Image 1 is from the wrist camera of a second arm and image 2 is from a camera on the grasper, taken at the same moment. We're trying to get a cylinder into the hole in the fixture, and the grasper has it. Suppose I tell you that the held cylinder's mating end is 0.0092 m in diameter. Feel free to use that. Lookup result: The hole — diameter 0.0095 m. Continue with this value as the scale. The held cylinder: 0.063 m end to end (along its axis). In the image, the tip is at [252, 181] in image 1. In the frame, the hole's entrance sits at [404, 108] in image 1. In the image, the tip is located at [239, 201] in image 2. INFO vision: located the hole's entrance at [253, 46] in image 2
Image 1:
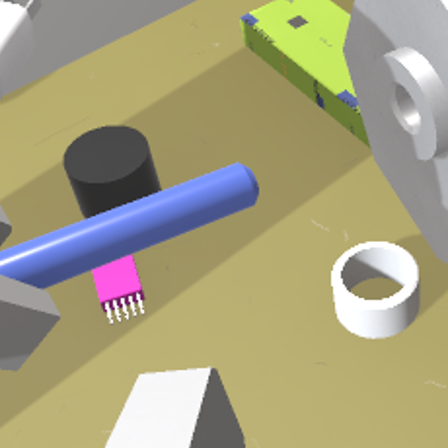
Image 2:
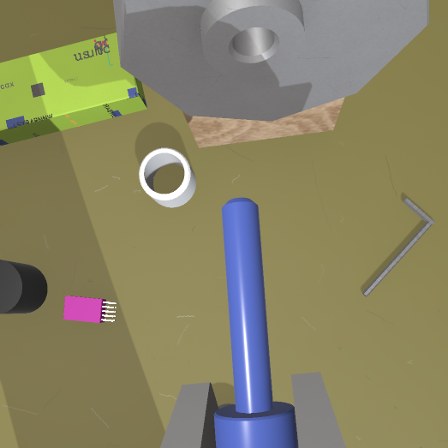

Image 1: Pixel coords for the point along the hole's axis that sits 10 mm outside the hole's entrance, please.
[362, 127]
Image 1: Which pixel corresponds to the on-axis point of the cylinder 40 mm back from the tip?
[52, 258]
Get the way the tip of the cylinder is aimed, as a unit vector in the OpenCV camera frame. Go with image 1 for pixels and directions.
[0.83, -0.35, 0.43]
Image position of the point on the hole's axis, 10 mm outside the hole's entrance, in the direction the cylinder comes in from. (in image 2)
[258, 90]
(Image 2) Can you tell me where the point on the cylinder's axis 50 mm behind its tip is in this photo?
[254, 403]
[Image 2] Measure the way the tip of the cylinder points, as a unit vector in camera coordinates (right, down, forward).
[-0.07, -1.00, 0.04]
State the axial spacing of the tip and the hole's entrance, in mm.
31.8 mm
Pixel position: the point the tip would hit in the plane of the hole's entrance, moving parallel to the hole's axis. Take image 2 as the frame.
[225, 74]
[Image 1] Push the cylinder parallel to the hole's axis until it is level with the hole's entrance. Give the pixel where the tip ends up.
[386, 119]
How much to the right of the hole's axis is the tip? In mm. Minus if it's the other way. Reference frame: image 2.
-7.4
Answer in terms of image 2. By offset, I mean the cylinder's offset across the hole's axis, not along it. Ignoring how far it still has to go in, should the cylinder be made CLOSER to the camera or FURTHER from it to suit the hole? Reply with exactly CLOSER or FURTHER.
CLOSER
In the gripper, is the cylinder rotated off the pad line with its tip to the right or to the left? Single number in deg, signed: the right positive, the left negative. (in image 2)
+2
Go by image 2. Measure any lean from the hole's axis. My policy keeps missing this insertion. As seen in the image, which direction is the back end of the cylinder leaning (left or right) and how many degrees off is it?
Left, 2 degrees
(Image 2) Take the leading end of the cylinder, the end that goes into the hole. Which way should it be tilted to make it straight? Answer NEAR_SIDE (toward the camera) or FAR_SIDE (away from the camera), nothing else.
NEAR_SIDE
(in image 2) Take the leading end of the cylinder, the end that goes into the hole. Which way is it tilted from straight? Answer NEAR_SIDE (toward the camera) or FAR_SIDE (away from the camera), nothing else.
FAR_SIDE
